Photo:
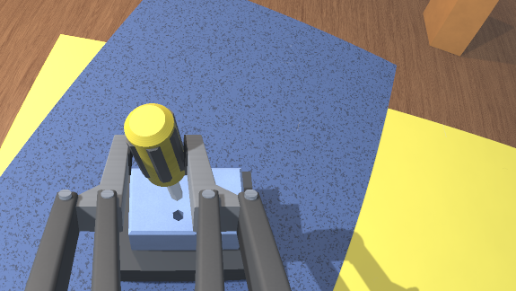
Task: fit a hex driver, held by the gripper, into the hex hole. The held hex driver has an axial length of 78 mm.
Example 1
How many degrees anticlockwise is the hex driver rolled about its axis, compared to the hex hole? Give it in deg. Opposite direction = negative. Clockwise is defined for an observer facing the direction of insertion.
0
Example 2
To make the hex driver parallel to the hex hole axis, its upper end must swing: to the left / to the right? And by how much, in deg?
Right, 11°
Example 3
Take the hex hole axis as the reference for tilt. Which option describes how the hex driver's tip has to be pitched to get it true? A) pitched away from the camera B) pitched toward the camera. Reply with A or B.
B
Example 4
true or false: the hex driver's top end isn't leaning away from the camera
true
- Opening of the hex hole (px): (178, 215)
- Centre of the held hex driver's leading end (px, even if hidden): (177, 195)
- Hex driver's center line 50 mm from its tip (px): (160, 153)
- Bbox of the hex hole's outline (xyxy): [172, 210, 183, 220]
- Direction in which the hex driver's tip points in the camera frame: [0.19, 0.49, 0.85]
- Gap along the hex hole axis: 31 mm
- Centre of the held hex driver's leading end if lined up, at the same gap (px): (180, 196)
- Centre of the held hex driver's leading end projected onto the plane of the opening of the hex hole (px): (175, 214)
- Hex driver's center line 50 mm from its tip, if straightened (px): (181, 152)
